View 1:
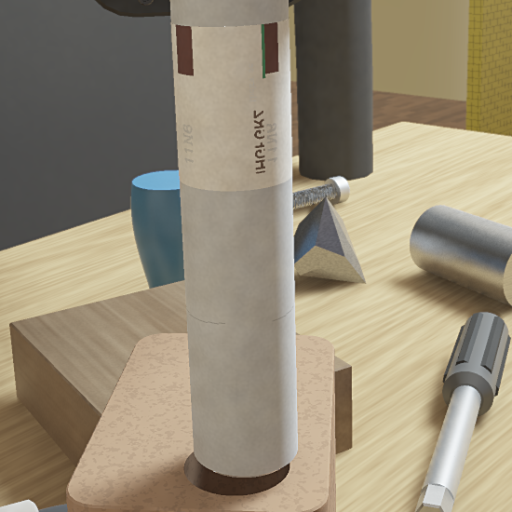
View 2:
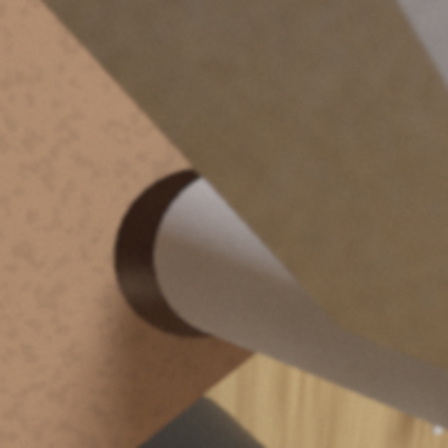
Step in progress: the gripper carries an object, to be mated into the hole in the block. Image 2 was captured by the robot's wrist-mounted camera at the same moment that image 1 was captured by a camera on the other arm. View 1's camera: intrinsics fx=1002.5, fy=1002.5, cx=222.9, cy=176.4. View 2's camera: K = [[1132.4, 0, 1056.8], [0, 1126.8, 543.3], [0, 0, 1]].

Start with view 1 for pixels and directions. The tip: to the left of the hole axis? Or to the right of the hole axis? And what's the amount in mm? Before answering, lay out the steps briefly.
Tip at (245, 451), hole at (236, 465)
Gap along the axis ≈ 3.0 mm
Pushed straight in, it lands at (246, 465)
Its miss has a component of 9.5 px to the right
Scale that way ≈ 4.94 px/mm
Offset = 9.5 / 4.94 = 1.9 mm
Answer: 1.9 mm right
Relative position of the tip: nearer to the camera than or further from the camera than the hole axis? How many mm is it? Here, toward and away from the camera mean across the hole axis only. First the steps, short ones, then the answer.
View 1: tip at (245, 451), hole at (236, 465)
View 2: tip at (234, 251), hole at (204, 254)
Let g be the gap along the axis, d the offset away from view 1's camera, and s the offset to the right in view 1
s ≈ 1.9 mm
In view 1 it looks 2.6 mm out along the axis: 0.85 g + 0.52 d = 2.6
In view 2 it looks 2.6 mm out along the axis: 0.66 g - 0.68 d + 0.33 s = 2.6
Solving: g = 3.0 mm, d = 0.0 mm
Answer: 0.0 mm
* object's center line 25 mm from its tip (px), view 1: (241, 337)
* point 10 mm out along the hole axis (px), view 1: (235, 421)
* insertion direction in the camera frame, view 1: [0.04, 0.96, 0.26]
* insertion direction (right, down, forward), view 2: [-0.92, -0.36, 0.18]
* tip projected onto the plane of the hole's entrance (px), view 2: (215, 244)
